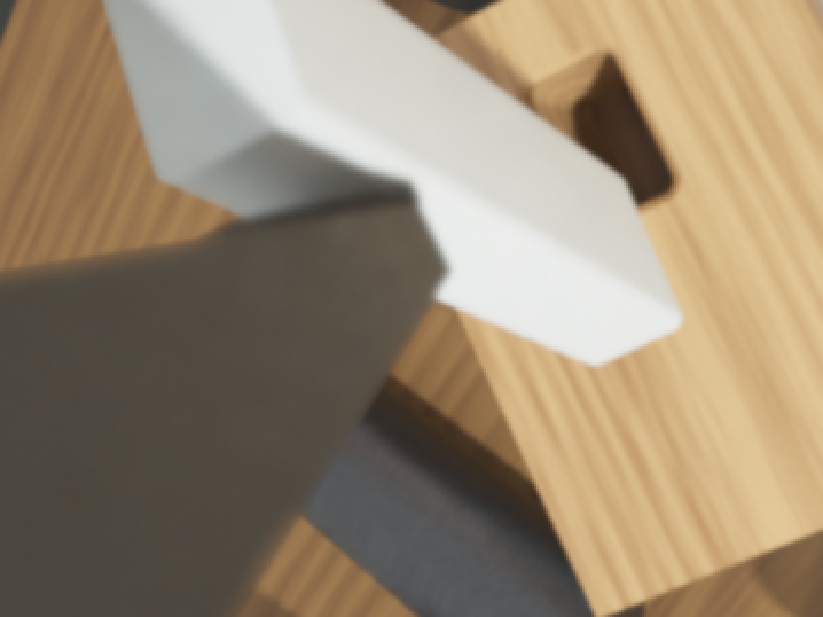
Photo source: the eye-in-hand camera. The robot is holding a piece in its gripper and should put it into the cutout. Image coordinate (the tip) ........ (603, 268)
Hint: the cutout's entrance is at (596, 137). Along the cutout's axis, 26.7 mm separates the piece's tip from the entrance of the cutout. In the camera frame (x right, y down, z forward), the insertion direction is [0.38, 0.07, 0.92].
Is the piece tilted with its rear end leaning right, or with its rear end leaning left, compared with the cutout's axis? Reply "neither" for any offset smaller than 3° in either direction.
left
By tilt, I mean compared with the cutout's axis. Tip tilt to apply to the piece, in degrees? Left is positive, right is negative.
+6.6°
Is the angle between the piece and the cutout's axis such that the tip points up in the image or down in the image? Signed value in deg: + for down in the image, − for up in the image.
12.7
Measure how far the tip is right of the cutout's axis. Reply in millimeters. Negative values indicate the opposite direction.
6
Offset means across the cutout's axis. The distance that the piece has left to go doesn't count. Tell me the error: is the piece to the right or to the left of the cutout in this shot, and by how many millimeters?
To the right, 6 millimeters
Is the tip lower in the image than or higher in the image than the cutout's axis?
lower
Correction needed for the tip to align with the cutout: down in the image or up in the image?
up
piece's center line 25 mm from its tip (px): (528, 225)
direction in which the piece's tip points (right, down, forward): [0.47, 0.28, 0.83]
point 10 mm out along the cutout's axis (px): (580, 135)
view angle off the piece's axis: 21.4°
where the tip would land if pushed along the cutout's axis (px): (645, 260)
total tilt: 14.4°
